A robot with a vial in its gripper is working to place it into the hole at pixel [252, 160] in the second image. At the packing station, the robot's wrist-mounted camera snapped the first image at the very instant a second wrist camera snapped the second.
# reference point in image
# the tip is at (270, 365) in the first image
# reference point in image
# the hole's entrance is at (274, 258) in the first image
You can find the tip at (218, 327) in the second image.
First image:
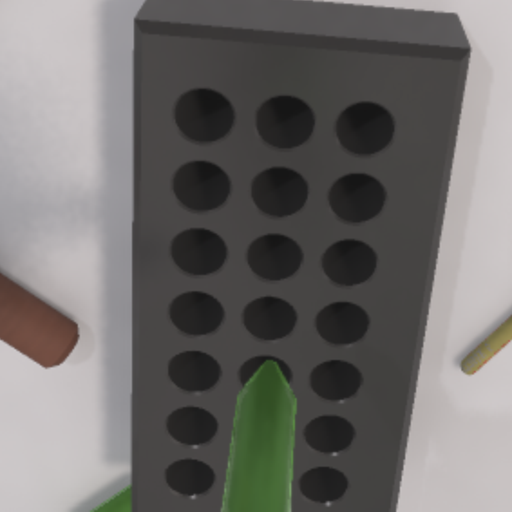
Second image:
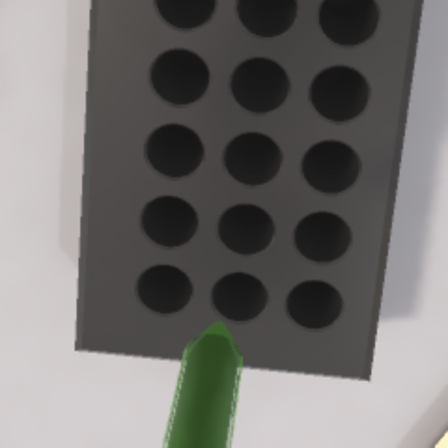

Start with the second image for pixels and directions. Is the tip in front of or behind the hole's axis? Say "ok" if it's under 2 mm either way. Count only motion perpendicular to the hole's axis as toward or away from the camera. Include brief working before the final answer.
The second image: tip at (218, 327), hole at (252, 160)
The first image: tip at (270, 365), hole at (274, 258)
Let g be the gap along the axis, d the offset away from the second image's camera, and s the offset to the right in the second image
s ≈ -0.7 mm
In the second image it looks 26.3 mm out along the axis: 0.42 g + 0.91 d = 26.3
In the first image it looks 16.7 mm out along the axis: 0.57 g - 0.82 d - 0.04 s = 16.7
Solving: g = 42.6 mm, d = 9.3 mm
Answer: Behind
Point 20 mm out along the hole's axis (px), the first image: (267, 320)
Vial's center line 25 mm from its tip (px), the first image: (257, 495)
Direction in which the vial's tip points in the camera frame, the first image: [-0.02, -0.39, 0.92]
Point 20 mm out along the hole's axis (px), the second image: (244, 207)
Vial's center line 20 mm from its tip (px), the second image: (202, 416)
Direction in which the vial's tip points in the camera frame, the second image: [0.02, -0.25, 0.97]
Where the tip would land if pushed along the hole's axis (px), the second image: (241, 200)
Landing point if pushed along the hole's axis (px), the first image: (284, 222)

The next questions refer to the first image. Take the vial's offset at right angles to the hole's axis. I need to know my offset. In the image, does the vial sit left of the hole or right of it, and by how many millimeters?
Right of it, 1.2 mm

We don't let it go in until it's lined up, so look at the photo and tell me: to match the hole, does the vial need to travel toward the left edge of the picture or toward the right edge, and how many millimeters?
Toward the left edge, 1.2 mm
